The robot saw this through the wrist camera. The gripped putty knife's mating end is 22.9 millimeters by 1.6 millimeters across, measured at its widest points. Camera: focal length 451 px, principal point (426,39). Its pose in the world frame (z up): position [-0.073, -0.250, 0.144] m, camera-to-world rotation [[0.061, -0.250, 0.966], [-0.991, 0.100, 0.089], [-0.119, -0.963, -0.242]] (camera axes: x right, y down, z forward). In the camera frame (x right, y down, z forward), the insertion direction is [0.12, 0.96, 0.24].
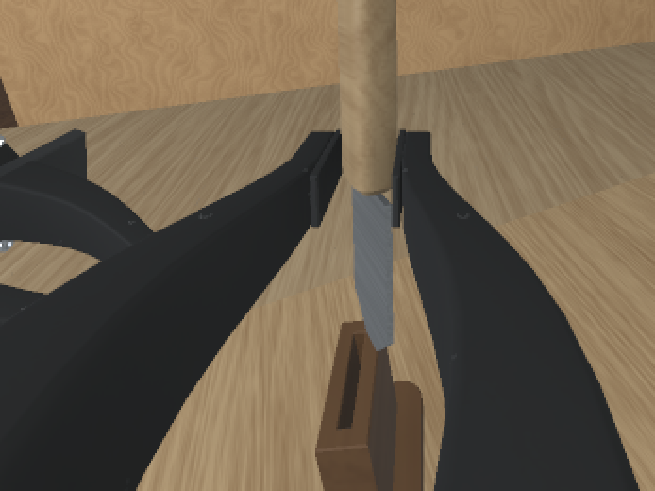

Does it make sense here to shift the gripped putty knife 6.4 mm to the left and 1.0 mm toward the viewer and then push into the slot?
Not yet. Tilt the gripped putty knife's top 8.2° to the left and 3.5° toward the viewer, pivoting on its tip. Twist it 27.7° clockwise, as seen from its top. Then make that move, and slide it straight in.
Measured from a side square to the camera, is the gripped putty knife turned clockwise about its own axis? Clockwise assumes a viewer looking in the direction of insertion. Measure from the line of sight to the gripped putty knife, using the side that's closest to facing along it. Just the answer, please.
No
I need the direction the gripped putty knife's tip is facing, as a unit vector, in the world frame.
[-0.11, 0.11, -0.99]
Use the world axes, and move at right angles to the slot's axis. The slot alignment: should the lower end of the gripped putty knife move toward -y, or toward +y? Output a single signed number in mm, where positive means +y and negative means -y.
+5.6
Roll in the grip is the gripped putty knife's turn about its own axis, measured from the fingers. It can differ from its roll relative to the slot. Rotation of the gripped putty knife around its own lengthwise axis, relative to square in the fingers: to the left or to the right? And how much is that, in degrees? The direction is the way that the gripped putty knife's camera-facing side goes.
Right, 27.7°
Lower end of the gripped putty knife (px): (372,340)
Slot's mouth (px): (352,374)
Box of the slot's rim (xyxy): [337, 331, 365, 428]
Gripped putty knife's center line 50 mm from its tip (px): (369,152)
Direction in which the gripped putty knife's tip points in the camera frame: [0.00, 0.99, 0.14]
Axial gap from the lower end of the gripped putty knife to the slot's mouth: 6.9 mm
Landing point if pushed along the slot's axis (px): (376,362)
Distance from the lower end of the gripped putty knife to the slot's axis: 6.4 mm
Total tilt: 8.9°
